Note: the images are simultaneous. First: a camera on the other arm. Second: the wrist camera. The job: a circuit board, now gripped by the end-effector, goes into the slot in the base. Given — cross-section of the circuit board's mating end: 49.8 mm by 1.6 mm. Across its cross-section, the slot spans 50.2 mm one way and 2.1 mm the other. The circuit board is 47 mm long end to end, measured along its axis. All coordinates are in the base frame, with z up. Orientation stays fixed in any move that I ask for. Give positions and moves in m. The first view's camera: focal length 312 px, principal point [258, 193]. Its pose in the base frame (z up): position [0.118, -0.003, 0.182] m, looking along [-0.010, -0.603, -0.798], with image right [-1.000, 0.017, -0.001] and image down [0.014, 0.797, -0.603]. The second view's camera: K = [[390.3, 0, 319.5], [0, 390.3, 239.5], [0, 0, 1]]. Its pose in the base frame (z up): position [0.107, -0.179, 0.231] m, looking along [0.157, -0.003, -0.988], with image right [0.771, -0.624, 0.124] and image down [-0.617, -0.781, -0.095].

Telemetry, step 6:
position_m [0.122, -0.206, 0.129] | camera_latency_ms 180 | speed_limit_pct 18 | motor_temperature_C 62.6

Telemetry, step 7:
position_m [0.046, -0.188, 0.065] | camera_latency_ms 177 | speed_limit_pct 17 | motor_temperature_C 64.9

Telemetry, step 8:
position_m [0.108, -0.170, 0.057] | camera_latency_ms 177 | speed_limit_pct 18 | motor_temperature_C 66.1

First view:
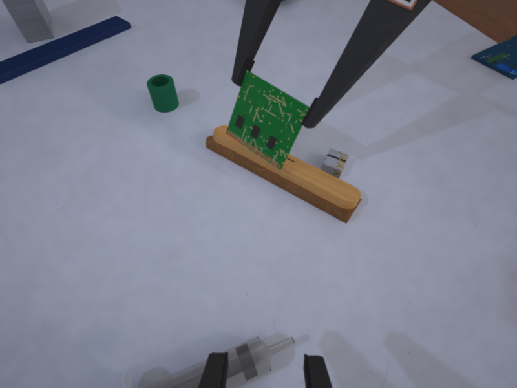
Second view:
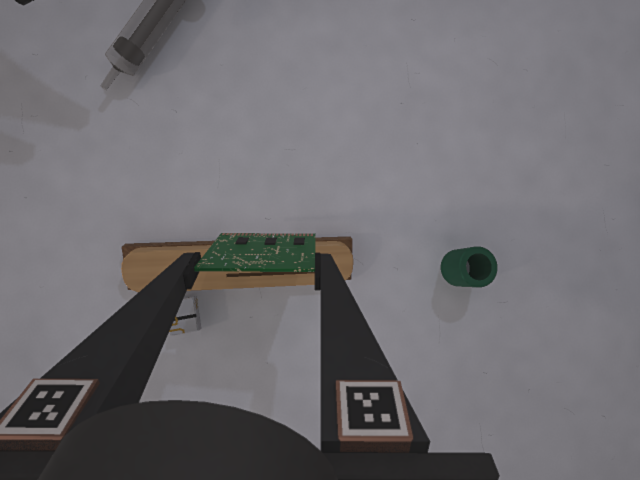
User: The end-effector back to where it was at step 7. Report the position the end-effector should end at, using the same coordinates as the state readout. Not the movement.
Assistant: [0.046, -0.188, 0.065]

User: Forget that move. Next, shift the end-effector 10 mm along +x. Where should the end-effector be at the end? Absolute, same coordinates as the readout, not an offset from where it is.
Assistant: [0.118, -0.170, 0.057]
